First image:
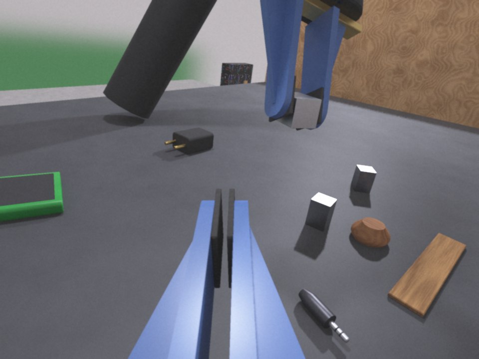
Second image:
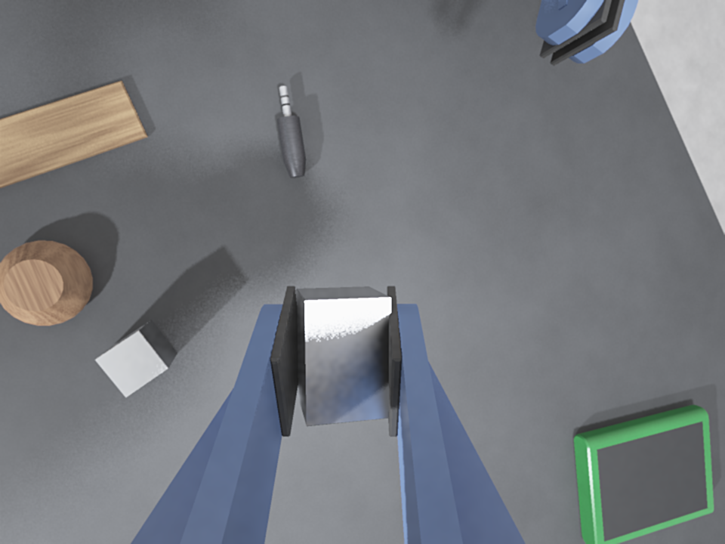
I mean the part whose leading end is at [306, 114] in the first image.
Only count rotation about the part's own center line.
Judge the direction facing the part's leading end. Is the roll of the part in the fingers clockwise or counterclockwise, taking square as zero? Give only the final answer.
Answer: Counterclockwise
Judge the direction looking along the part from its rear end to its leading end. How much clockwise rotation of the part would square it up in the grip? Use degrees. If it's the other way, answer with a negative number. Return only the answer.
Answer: -14
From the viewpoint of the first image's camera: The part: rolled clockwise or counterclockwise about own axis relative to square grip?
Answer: Counterclockwise
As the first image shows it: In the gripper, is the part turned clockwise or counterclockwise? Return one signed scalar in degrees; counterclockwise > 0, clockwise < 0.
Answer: 14
